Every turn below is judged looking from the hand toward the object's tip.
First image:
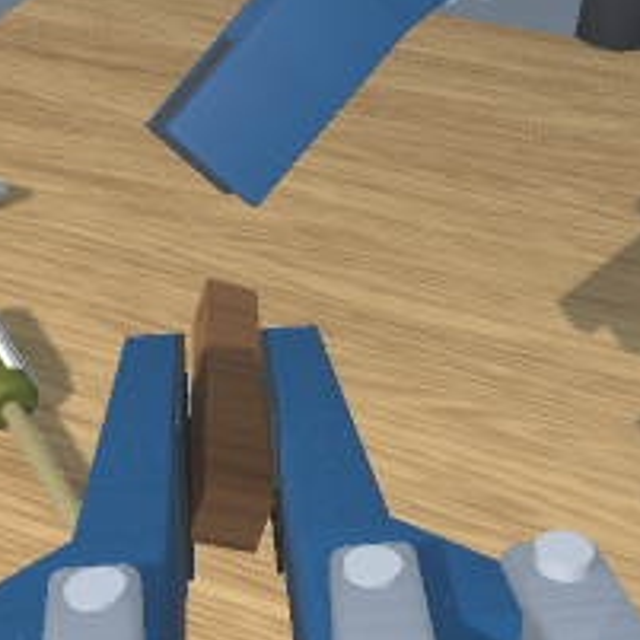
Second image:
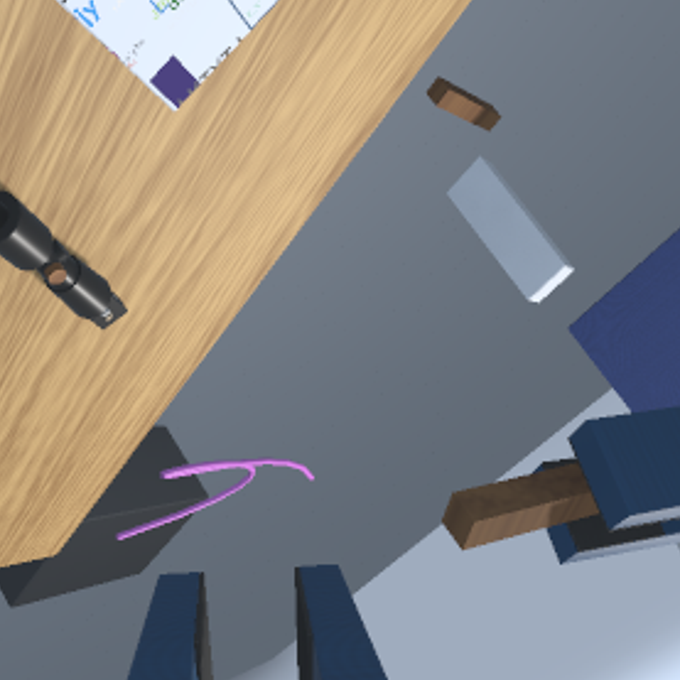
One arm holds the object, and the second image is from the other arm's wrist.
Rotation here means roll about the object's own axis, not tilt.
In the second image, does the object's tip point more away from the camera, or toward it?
toward

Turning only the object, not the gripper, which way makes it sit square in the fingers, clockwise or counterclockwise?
counterclockwise
